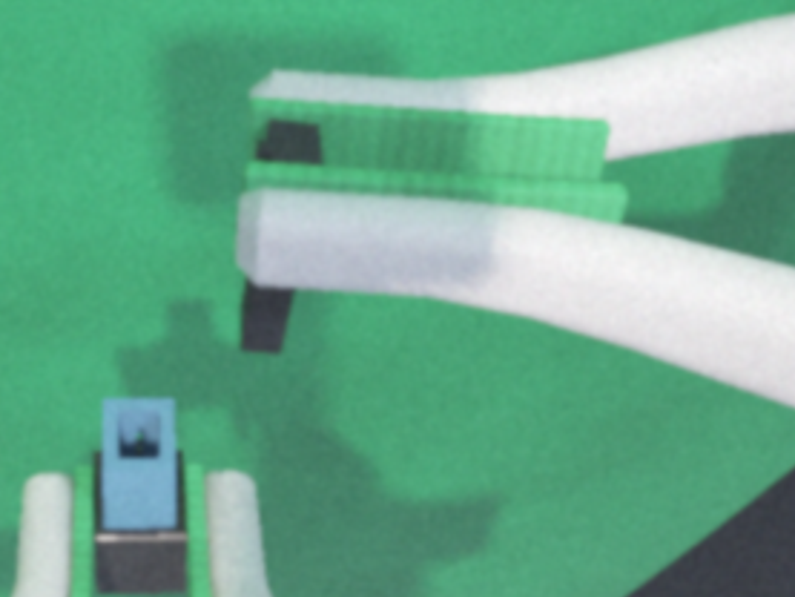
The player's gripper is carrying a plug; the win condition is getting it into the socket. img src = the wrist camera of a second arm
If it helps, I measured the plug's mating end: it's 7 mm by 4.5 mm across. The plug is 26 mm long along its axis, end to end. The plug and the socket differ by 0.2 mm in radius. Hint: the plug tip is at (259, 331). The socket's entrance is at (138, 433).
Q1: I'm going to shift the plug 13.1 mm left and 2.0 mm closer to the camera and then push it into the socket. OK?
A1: No. Swing the plug's back end 5° left, pivoting on its leading end. Twist it 3° counterclockwise, as seen from its back end. Then make that move, and slide it straight in.
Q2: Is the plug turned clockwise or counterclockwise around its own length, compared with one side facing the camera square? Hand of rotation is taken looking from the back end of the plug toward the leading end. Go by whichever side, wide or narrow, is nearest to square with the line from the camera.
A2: counterclockwise
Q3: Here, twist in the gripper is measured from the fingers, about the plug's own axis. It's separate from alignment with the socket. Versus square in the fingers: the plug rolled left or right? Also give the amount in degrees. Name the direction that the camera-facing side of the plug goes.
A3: right, 5°
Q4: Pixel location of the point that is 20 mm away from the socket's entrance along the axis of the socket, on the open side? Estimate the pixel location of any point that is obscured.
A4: (137, 314)
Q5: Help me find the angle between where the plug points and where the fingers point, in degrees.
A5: 85°
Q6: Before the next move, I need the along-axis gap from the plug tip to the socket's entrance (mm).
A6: 15.7 mm
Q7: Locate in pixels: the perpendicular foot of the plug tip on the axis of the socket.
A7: (137, 341)
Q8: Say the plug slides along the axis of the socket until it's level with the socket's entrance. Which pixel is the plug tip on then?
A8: (252, 424)
